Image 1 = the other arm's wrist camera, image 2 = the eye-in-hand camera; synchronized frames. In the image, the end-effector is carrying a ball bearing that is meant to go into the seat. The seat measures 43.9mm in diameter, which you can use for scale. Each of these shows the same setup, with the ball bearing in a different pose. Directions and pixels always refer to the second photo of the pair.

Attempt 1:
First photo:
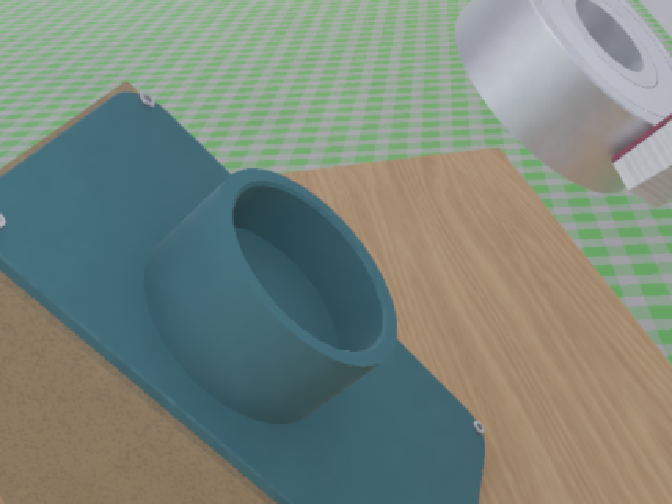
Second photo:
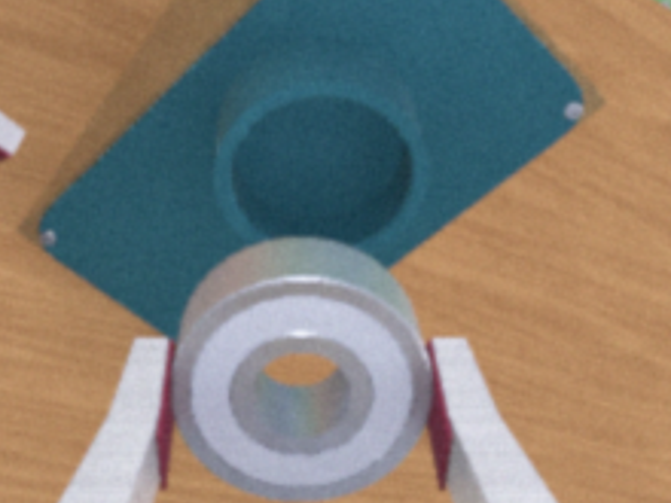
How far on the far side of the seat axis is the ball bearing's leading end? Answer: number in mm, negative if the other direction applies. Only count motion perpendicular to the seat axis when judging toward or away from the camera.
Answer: -4.7
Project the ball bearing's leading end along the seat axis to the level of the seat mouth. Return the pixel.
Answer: (291, 165)

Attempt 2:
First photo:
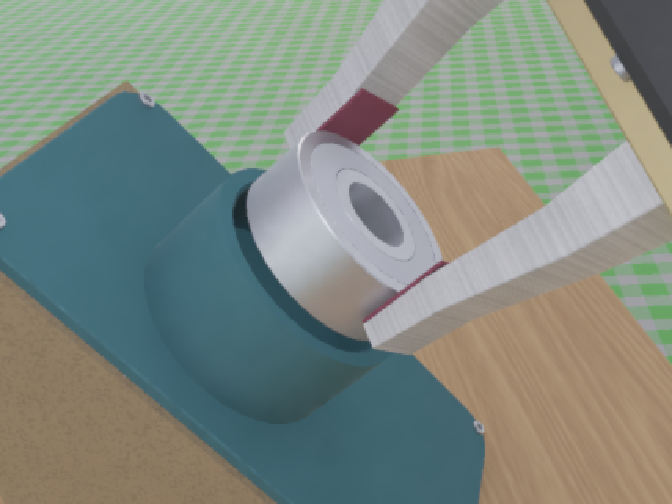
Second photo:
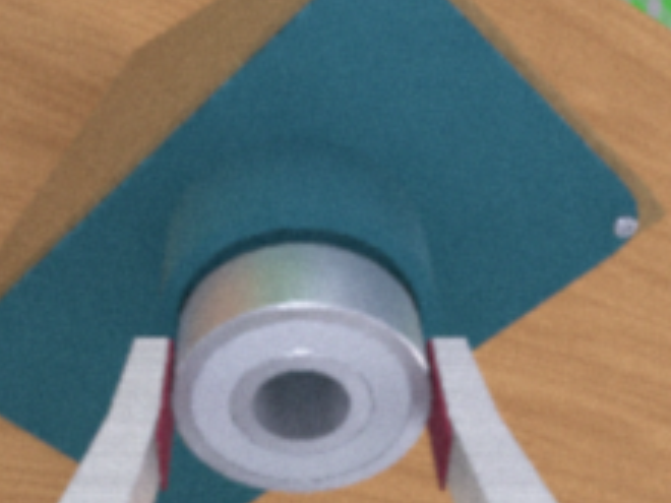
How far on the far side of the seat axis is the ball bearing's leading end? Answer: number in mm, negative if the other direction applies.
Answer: 0.0
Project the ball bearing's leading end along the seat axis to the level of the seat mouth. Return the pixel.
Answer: (298, 329)
